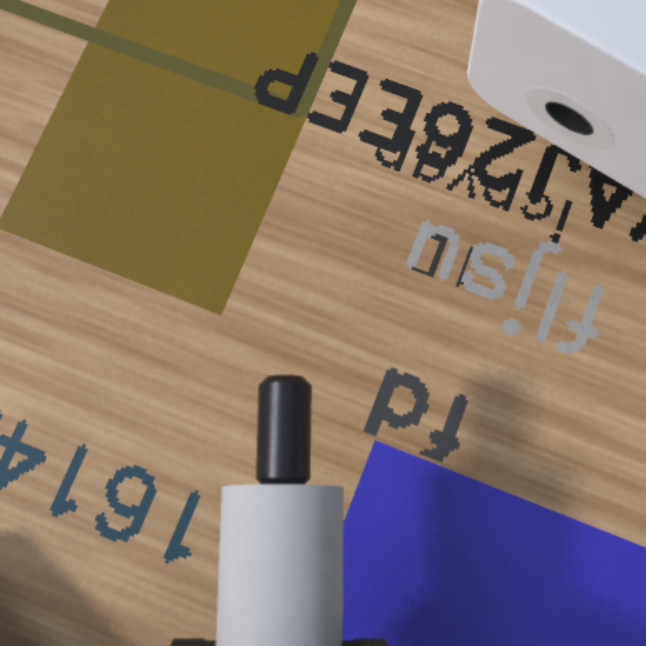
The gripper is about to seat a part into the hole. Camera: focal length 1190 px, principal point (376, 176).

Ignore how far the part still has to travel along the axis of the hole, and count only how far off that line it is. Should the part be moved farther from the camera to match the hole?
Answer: No
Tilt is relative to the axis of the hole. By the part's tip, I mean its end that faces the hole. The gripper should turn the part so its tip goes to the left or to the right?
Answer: So the tip goes to the right.
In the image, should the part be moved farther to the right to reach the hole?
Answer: Yes
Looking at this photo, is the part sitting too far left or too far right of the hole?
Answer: It's sitting too far left.
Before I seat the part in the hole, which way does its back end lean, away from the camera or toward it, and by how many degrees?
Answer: Toward the camera, by 4 degrees.
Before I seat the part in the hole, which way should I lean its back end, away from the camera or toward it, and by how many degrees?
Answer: Away from the camera, by 4 degrees.
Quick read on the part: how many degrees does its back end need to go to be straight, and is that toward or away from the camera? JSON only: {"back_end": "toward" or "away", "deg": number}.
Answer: {"back_end": "away", "deg": 4}
